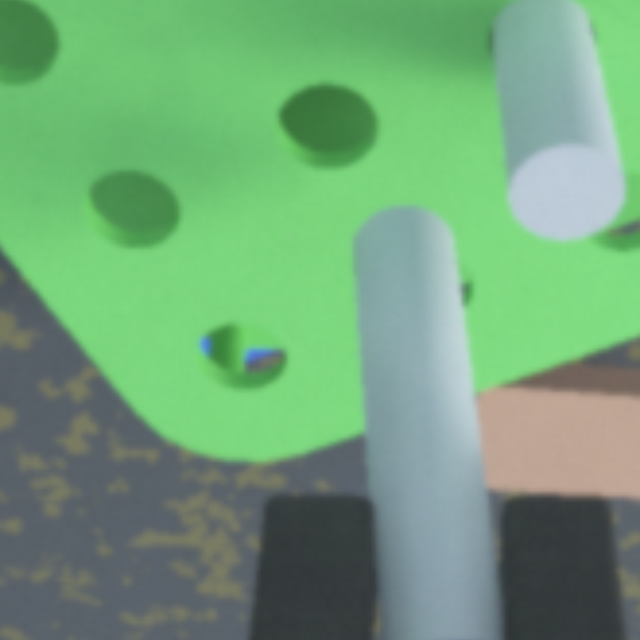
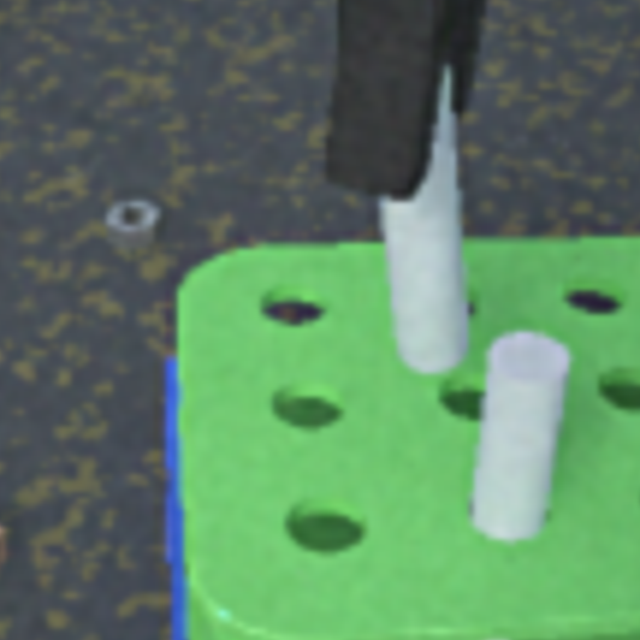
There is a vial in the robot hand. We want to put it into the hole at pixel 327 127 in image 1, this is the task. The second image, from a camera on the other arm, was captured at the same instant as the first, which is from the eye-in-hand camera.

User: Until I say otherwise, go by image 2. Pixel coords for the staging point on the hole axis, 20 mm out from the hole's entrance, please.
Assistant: (488, 281)
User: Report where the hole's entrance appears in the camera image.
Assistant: (474, 396)
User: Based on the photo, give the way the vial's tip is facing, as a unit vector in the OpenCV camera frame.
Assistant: [0.05, 0.80, 0.59]
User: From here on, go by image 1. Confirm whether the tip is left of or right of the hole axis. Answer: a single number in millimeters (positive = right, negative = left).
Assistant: 8
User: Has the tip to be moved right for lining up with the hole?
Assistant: no
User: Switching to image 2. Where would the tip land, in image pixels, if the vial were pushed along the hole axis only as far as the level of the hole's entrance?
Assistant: (427, 420)
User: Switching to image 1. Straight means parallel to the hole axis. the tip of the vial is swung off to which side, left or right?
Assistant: left
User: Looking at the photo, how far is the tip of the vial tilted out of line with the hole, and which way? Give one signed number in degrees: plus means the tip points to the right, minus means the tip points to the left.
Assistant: -4°
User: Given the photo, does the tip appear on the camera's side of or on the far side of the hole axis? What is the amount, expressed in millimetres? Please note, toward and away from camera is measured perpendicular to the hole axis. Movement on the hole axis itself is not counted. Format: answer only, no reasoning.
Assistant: 5 mm to the far side
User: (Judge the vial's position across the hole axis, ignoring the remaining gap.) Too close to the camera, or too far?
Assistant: Too far.
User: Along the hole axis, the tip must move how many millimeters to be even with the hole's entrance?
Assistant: 12 mm
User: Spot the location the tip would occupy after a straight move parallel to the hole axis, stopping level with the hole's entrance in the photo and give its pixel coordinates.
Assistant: (401, 166)
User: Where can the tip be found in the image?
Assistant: (402, 237)
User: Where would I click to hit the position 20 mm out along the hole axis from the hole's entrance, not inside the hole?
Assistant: (319, 250)
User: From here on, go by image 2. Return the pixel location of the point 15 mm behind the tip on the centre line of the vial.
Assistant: (425, 261)
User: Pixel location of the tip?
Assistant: (433, 351)
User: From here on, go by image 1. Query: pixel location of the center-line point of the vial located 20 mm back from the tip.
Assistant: (418, 401)
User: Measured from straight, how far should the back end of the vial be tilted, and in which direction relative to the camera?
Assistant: 8°, toward the camera
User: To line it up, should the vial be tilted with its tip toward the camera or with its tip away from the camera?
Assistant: Tilt it 8° with its tip away from the camera.
